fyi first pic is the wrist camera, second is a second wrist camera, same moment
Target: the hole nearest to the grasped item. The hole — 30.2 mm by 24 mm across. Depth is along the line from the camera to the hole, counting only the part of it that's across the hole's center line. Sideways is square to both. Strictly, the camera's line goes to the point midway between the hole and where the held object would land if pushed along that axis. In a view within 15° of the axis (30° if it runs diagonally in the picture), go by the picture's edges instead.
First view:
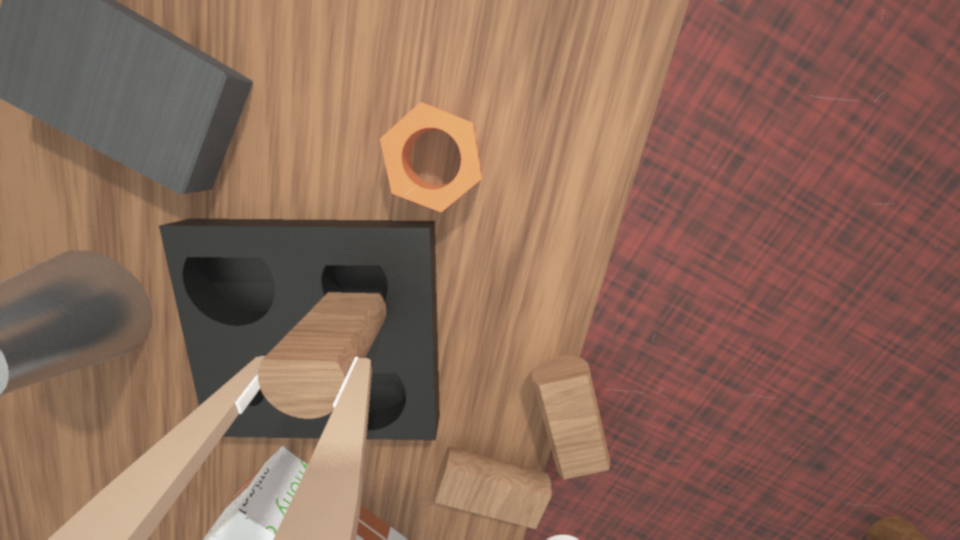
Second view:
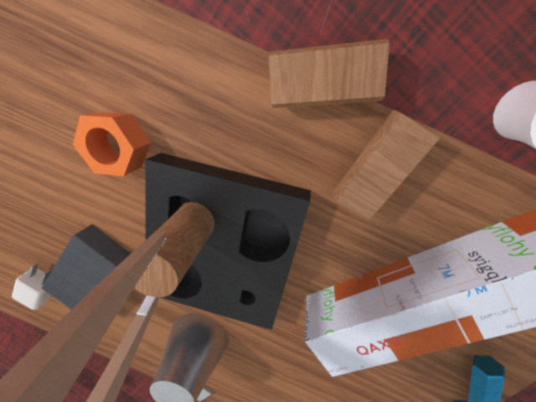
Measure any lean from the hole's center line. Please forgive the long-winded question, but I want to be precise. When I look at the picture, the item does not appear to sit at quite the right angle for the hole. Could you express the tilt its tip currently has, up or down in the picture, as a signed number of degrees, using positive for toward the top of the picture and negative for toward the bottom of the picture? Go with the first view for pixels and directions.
+2°

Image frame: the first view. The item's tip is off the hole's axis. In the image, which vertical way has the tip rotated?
Up

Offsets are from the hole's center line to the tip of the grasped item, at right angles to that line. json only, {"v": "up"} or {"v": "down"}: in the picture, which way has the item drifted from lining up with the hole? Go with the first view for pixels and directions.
{"v": "down"}
